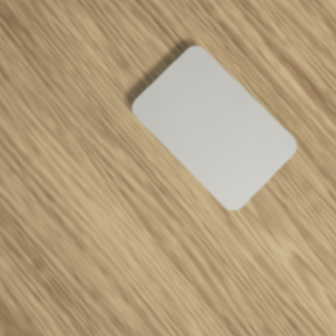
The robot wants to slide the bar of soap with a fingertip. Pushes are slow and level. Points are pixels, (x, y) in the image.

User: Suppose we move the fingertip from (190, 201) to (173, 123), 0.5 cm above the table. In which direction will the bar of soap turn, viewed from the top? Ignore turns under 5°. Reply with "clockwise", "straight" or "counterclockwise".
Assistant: clockwise

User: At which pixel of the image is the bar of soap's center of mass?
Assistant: (213, 127)

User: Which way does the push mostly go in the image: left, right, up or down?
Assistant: up
